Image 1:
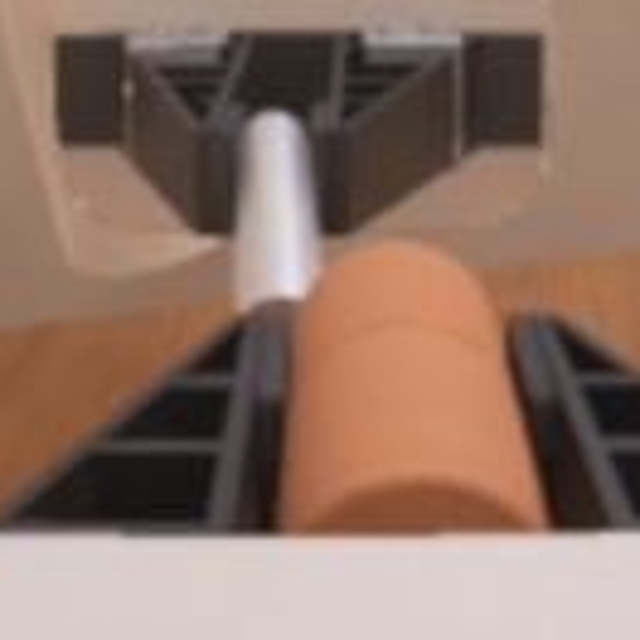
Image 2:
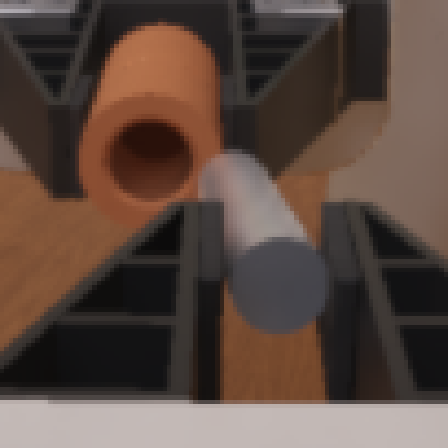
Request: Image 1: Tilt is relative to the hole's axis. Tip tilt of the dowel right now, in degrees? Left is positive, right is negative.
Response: -4°
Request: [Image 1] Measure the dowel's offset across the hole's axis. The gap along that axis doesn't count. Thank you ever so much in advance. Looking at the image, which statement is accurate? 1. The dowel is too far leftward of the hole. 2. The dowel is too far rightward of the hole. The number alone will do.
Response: 1
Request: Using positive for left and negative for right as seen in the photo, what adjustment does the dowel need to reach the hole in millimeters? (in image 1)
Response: -11.9 mm
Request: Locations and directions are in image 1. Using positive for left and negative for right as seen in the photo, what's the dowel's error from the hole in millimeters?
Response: +11.9 mm
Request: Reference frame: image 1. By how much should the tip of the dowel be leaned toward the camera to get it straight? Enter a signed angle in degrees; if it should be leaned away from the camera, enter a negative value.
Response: 8°
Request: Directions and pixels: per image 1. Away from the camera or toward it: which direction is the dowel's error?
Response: Away from the camera.
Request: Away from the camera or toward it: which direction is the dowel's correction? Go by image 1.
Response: Toward the camera.
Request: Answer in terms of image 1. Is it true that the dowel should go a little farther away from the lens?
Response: No
